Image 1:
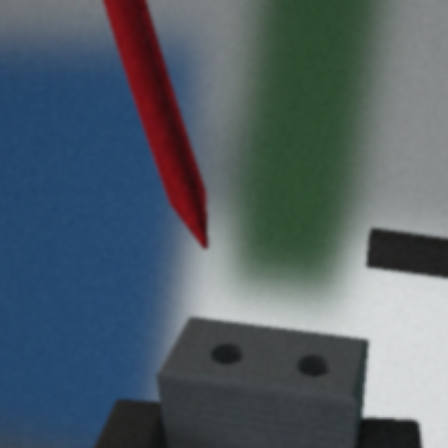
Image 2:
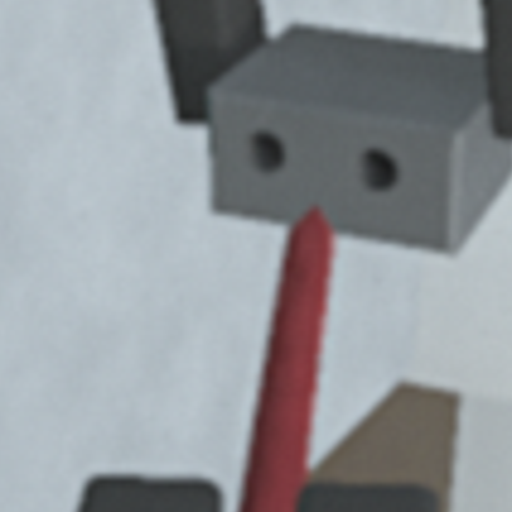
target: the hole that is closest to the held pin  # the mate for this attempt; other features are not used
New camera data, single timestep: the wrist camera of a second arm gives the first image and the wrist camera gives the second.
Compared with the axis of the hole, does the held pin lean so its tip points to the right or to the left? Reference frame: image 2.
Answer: left

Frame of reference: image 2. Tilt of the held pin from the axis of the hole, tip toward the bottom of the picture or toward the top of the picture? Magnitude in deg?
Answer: 2.4° up

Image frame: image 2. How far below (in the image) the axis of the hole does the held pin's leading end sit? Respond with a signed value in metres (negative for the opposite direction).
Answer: -0.0050

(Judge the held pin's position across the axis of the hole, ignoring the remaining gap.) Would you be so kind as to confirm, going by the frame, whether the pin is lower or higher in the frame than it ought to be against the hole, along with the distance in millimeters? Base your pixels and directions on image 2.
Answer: Higher, 5.0 mm
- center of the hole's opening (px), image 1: [227, 353]
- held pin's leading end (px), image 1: [206, 248]
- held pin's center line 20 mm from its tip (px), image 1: [161, 119]
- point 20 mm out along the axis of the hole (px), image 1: [222, 248]
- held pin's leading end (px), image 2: [315, 207]
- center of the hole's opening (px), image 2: [376, 170]
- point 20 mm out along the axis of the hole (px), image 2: [316, 238]
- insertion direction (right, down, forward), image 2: [0.22, -0.45, 0.87]
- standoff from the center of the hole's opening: 0.0226 m
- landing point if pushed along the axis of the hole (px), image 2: [384, 133]
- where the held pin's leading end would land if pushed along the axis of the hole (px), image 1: [214, 371]

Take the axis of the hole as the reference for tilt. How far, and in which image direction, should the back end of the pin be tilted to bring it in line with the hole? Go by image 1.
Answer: 15.9° to the right

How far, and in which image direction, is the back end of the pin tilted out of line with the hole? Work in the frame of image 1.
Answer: 15.9° to the left
